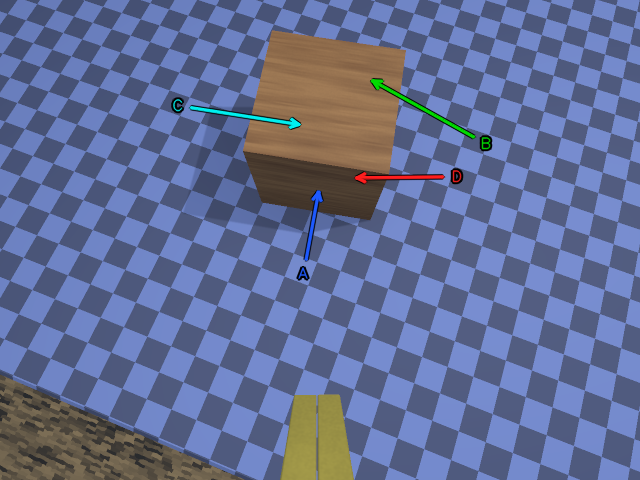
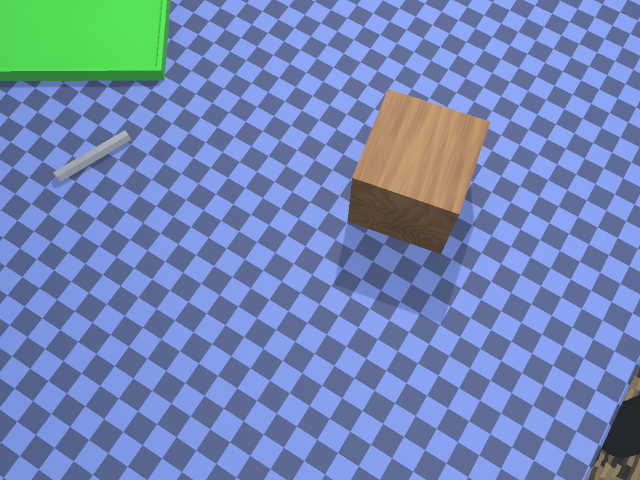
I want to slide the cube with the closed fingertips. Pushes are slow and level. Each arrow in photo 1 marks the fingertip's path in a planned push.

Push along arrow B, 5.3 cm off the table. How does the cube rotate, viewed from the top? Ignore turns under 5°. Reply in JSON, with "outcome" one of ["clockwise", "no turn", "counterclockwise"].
{"outcome": "counterclockwise"}
